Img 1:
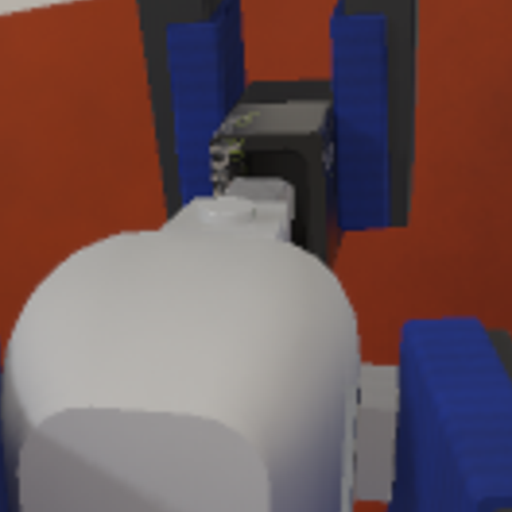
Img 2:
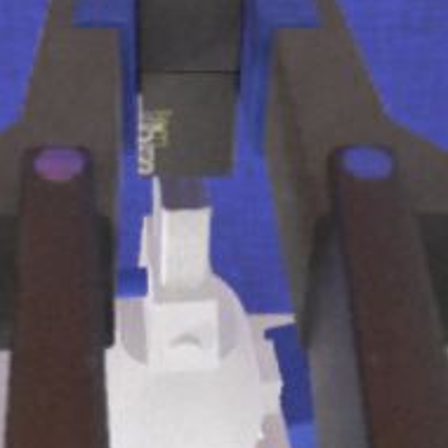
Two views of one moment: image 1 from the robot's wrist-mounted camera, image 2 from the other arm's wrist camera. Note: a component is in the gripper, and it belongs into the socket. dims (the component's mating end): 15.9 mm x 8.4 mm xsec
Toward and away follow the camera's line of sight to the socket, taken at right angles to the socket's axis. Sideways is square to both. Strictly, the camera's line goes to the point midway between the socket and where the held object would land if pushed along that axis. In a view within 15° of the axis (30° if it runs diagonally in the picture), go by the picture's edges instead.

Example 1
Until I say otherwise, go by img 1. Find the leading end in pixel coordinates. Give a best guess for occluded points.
(260, 235)
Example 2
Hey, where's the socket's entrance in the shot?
(269, 217)
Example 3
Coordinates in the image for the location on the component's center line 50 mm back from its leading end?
(194, 398)
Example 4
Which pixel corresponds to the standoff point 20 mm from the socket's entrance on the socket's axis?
(249, 262)
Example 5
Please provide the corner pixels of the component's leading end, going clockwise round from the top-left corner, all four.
(230, 178), (292, 181), (288, 291), (229, 287)
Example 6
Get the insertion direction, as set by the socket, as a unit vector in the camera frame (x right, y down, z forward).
[0.17, -0.45, 0.88]
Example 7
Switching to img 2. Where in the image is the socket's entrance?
(183, 134)
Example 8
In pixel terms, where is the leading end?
(181, 179)
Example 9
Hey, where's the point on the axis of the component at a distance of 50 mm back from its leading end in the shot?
(174, 369)
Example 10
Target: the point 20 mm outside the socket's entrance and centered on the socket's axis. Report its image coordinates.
(180, 225)
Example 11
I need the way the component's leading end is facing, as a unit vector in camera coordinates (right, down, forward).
[0.01, -0.87, -0.50]
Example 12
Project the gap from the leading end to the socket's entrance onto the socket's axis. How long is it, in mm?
9.3 mm
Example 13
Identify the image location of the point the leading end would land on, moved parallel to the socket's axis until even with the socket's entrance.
(182, 135)
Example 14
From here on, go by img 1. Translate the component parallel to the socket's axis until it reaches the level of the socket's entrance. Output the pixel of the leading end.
(269, 215)
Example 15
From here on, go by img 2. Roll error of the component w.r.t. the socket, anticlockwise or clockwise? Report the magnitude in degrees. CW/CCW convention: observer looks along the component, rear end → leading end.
Clockwise, 4°
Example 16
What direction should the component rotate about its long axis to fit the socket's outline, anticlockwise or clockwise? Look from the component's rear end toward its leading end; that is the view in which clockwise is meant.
Anticlockwise
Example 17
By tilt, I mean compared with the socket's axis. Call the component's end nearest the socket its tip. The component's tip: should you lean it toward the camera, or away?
away
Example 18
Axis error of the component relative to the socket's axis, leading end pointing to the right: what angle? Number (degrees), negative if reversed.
0
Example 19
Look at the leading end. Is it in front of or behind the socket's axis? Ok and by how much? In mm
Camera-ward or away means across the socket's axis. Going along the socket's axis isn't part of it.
In front, 0.2 mm
